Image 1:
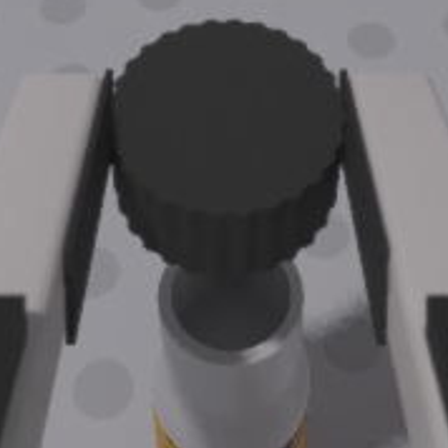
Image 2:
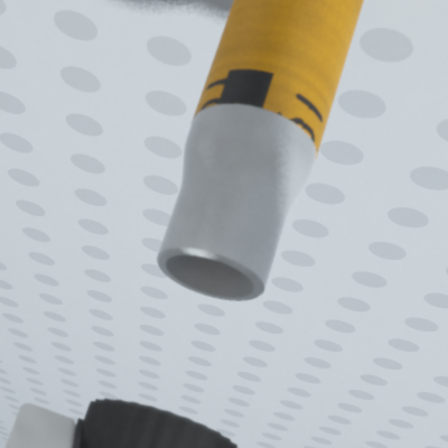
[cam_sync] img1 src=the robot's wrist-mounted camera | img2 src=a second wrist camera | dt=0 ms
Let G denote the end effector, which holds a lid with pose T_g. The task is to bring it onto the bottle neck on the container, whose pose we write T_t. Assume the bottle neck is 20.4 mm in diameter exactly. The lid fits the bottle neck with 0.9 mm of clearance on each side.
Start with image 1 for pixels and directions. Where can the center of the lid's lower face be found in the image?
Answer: (226, 174)
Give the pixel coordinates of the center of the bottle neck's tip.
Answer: (230, 292)
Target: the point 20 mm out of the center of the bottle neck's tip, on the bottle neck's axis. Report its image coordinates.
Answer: (231, 214)
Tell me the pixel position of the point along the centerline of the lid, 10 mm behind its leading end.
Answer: (226, 126)
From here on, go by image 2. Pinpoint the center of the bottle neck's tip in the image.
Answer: (209, 276)
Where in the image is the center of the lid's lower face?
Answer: (164, 429)
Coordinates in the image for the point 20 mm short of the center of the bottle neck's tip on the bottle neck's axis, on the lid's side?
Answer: (176, 378)
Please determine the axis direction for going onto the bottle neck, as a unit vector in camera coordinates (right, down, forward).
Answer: [0.31, -0.91, 0.28]
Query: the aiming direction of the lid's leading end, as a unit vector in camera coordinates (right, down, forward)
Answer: [0.31, -0.91, 0.28]
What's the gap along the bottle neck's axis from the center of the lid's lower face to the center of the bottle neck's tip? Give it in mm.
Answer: 29 mm
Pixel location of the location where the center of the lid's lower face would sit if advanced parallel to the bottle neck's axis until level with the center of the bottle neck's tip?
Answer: (212, 277)
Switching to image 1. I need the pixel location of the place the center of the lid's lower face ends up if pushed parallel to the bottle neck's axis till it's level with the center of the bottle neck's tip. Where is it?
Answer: (226, 294)
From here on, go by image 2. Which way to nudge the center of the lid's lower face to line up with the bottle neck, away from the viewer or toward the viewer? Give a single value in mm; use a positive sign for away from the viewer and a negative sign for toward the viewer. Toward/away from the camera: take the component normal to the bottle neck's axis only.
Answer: 0
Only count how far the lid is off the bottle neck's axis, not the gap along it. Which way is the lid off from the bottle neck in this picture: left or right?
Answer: right
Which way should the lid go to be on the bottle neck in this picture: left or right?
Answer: left
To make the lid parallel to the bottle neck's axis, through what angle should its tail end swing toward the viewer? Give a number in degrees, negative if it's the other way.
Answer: 0
